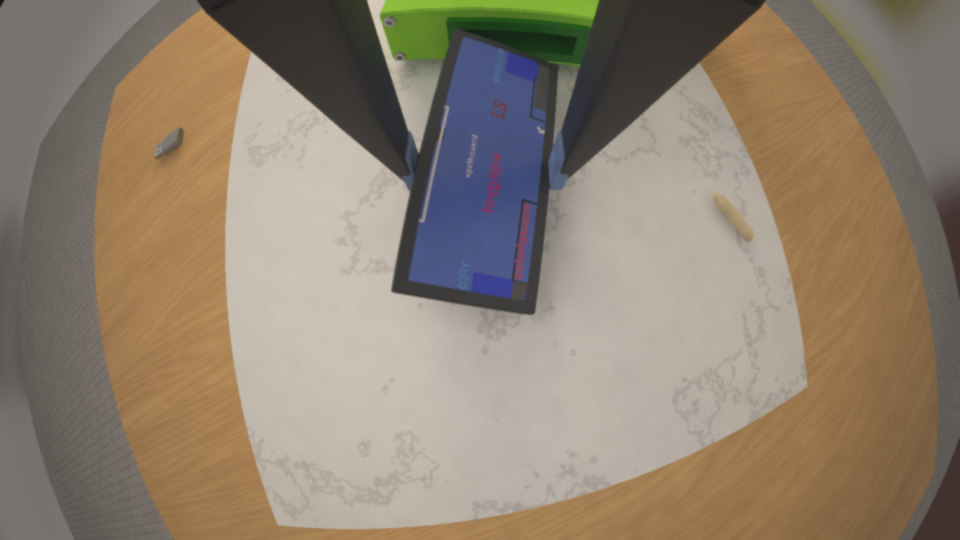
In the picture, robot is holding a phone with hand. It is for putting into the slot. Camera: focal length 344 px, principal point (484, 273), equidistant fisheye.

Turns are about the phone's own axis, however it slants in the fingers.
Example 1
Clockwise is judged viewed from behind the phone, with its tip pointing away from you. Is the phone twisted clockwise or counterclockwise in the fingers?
Clockwise

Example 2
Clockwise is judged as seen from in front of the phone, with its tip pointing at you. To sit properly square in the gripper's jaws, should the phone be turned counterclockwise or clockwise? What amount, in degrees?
Clockwise, 20°

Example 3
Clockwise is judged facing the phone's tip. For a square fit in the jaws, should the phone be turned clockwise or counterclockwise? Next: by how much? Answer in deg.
Clockwise, 20°
